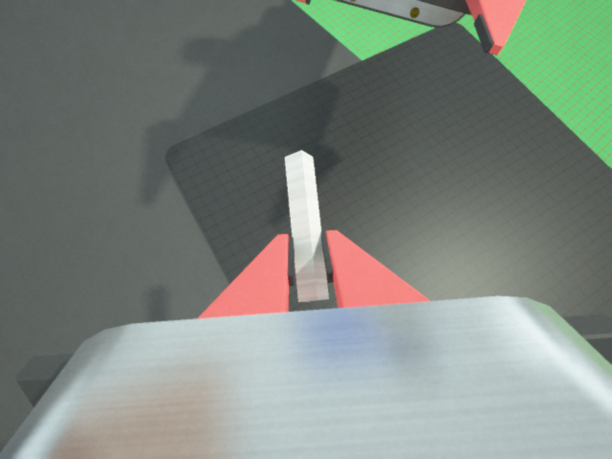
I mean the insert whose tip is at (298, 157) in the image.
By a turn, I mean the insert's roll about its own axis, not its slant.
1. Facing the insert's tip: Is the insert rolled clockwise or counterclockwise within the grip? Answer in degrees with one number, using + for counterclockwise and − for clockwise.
-32

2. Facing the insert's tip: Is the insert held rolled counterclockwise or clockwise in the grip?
clockwise

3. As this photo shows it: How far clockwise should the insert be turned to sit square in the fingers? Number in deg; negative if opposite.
32

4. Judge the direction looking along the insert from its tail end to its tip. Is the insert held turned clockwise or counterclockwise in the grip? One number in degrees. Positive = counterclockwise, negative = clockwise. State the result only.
32
